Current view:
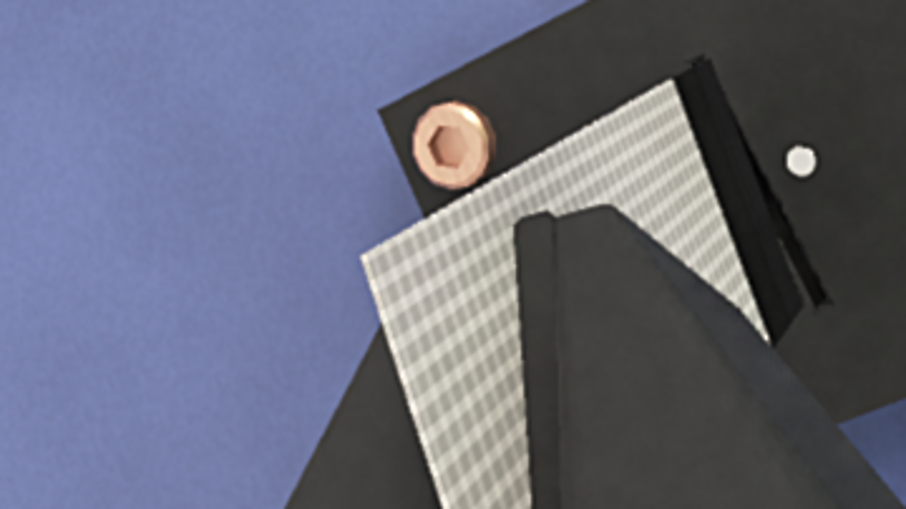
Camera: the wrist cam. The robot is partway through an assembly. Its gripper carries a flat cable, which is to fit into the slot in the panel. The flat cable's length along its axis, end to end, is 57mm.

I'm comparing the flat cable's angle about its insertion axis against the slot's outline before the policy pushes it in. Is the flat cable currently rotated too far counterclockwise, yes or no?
No.
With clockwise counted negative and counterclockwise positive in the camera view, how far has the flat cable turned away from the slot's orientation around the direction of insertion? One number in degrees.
-8°
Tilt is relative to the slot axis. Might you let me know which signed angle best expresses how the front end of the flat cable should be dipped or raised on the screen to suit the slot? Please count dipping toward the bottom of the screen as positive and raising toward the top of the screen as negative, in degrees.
+5°
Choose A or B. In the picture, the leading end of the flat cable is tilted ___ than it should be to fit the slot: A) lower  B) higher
B
